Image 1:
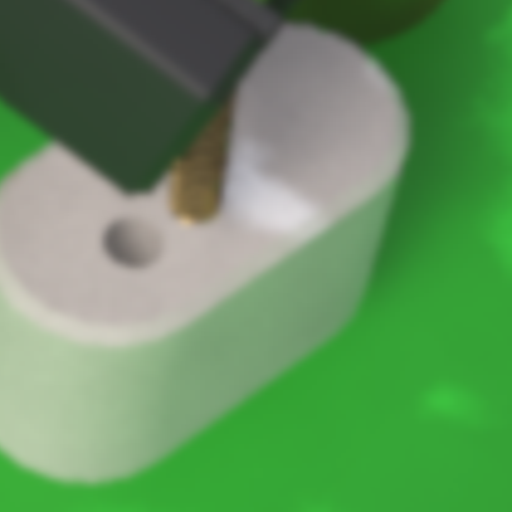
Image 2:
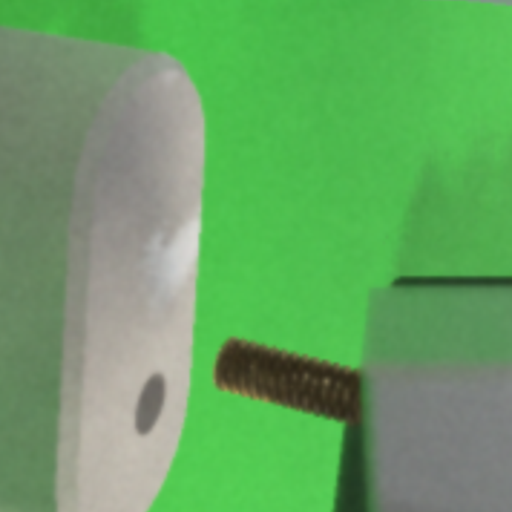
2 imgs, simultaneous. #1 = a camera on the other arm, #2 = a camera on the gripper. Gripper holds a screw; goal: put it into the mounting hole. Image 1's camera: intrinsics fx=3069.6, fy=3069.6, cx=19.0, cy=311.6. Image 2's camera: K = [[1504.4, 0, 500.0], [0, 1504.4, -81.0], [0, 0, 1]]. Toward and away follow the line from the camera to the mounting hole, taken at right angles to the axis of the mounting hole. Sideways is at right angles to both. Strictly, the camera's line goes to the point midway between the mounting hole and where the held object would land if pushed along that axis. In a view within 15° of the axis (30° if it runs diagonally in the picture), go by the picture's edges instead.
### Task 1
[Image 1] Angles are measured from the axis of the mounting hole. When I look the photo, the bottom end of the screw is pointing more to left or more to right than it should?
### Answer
right
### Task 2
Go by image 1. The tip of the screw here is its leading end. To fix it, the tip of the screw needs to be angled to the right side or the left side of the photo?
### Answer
It needs to be angled to the left side.
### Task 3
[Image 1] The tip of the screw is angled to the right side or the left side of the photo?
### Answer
It is angled to the right side.
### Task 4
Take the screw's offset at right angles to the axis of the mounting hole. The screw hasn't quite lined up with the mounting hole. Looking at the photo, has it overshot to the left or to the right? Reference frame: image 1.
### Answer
It has overshot to the right.
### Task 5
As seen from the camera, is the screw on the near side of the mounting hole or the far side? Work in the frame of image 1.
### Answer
far
